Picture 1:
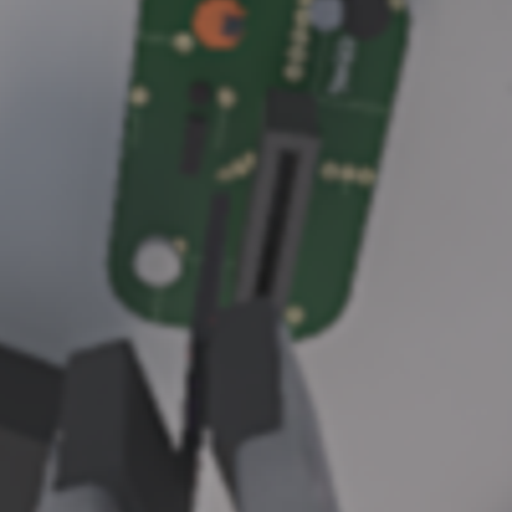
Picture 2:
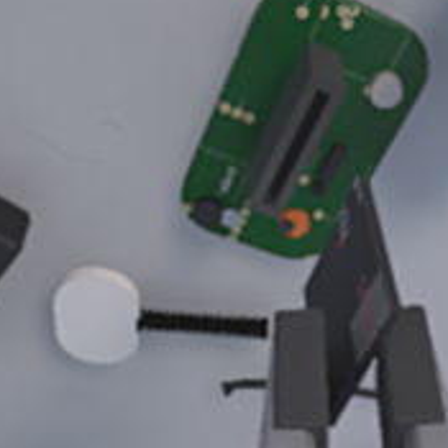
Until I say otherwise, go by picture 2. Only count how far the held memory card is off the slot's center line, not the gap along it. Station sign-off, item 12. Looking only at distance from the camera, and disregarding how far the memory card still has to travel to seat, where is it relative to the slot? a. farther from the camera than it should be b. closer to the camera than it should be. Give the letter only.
a

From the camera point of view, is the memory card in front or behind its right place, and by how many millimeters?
Behind, 6 mm

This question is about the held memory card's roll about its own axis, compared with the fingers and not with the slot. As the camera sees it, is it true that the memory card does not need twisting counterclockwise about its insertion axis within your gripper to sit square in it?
No

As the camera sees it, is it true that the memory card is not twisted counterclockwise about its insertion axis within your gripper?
Yes

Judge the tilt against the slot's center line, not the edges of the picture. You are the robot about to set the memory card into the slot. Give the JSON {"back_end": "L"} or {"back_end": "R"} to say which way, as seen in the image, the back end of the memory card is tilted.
{"back_end": "R"}

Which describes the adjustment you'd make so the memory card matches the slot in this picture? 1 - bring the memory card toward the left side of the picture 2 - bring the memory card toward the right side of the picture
1

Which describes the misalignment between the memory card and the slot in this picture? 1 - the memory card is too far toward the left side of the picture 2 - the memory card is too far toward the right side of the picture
2

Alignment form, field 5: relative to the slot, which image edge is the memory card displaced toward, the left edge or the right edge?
Right edge

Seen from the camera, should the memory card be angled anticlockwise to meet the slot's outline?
No

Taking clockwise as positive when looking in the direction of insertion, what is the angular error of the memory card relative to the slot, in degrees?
-3.9°

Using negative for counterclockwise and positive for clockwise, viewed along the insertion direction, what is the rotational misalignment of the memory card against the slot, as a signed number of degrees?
-3.9°
